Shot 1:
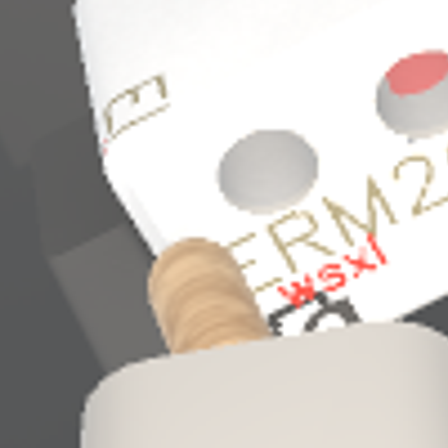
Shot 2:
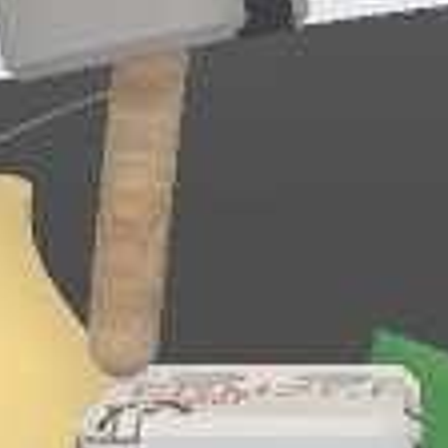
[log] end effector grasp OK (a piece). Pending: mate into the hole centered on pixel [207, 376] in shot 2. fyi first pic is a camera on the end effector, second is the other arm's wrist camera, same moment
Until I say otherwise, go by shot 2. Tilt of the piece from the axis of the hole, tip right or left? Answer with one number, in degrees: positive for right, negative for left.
-7
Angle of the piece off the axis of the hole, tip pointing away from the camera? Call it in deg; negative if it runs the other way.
-2
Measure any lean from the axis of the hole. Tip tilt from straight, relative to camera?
2° toward the camera.
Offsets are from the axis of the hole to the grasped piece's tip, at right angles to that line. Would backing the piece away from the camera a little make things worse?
No
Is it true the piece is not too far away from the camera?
Yes
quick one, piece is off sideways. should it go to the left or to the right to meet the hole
to the right
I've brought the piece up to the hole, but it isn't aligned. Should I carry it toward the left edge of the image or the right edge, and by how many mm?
The right edge, 8.9 mm
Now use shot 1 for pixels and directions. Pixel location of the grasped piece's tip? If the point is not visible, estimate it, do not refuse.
(186, 262)
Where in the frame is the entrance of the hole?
(268, 175)
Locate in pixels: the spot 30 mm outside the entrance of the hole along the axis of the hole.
(348, 445)
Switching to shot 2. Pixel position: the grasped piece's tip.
(119, 376)
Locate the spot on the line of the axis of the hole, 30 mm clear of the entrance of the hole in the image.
(203, 80)
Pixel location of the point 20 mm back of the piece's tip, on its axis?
(137, 178)
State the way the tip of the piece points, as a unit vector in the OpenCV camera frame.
[-0.12, 0.95, 0.28]
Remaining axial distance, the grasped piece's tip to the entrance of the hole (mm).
0.7 mm
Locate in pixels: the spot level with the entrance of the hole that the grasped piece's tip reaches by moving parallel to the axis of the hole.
(120, 383)
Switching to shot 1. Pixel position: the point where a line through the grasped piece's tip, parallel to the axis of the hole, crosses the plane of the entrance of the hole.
(185, 256)
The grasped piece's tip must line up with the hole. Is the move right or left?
right
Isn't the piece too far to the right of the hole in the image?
No
